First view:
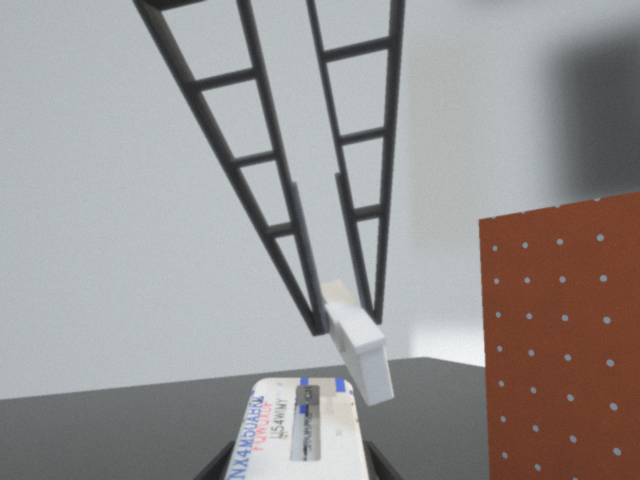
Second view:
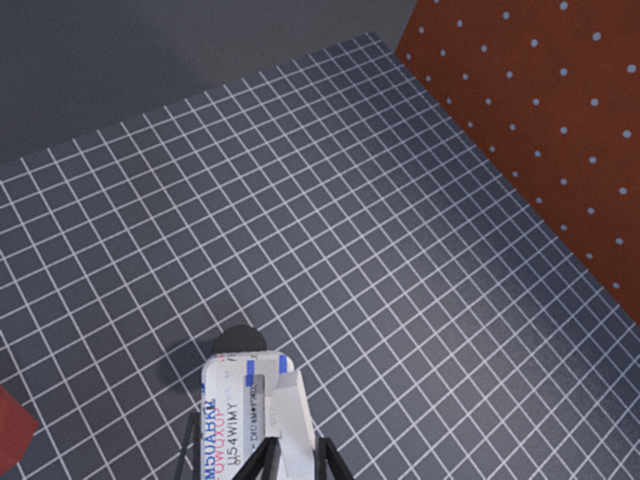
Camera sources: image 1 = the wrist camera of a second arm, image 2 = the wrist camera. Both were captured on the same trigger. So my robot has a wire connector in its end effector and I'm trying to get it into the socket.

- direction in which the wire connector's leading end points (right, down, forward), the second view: [-0.01, 0.00, 1.00]

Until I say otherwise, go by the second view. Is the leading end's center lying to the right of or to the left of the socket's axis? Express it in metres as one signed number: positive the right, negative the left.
0.0138

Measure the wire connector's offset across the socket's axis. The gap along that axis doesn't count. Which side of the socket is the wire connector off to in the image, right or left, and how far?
Right, 13.8 mm
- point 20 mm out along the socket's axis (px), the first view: (306, 346)
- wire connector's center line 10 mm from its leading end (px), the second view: (300, 443)
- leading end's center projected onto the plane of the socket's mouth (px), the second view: (294, 417)
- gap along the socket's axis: 0.0141 m
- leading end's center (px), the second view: (302, 428)
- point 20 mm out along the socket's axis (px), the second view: (258, 449)
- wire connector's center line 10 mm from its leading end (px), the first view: (350, 330)

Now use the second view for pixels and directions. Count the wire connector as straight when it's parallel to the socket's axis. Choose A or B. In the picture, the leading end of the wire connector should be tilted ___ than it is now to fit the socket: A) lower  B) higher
A

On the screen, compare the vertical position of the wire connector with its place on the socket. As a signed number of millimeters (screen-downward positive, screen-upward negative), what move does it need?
+3.8 mm
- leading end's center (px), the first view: (357, 362)

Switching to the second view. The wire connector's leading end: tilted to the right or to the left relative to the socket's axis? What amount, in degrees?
12° right
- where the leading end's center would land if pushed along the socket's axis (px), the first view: (356, 410)

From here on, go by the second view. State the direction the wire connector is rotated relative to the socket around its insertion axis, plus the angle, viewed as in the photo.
counterclockwise, 12°
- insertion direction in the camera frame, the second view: [-0.22, 0.17, 0.96]
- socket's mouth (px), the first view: (306, 417)
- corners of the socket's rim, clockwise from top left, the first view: (296, 385), (319, 385), (321, 461), (288, 461)

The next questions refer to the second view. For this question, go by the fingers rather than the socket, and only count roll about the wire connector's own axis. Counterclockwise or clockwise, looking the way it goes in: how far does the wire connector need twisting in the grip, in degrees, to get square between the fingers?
clockwise, 14 degrees
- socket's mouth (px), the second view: (254, 431)

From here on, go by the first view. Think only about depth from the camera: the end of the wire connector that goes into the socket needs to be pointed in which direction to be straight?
Toward the camera

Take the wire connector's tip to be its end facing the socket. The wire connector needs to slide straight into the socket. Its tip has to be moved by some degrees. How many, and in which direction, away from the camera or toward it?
11 degrees, toward the camera.
